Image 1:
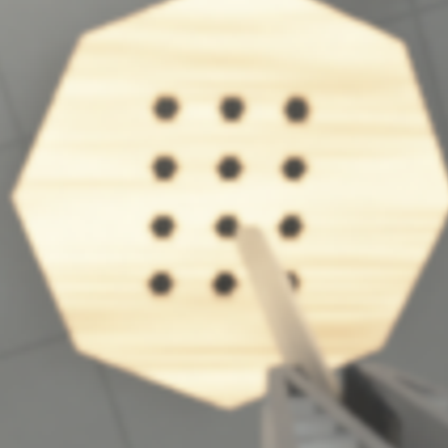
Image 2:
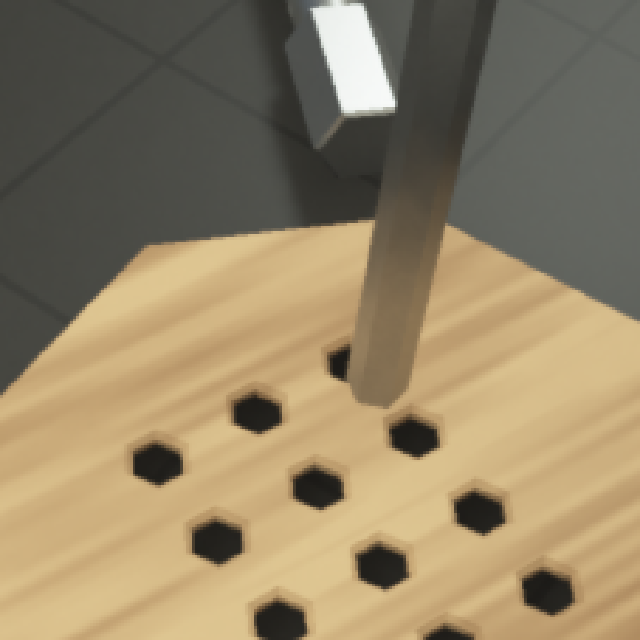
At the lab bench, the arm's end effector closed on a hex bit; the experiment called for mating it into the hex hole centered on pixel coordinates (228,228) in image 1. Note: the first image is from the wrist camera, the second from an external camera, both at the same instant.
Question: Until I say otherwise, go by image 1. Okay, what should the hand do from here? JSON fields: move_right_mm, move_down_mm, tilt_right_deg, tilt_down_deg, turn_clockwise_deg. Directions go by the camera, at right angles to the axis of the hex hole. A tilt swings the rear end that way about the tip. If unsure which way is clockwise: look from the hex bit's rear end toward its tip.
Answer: {"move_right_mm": 0.2, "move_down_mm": 4.8, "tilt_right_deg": 1, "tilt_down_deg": -4, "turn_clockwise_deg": 16}
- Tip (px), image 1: (249, 237)
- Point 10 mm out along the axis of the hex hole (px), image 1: (236, 241)
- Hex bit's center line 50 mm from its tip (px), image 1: (302, 357)
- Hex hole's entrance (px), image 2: (383, 561)
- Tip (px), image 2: (376, 386)
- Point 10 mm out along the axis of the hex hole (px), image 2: (392, 506)
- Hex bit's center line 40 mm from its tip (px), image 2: (436, 92)
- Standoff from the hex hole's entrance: 24.3 mm
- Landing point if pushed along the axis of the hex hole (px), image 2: (355, 530)
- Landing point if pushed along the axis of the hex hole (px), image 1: (228, 204)
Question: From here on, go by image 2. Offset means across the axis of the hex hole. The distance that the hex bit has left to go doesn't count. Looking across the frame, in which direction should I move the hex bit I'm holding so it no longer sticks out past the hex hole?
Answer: To the right.
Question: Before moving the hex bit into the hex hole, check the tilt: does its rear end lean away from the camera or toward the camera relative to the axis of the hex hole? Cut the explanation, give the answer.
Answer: Toward
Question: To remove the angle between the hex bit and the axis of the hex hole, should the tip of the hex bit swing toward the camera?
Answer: Yes
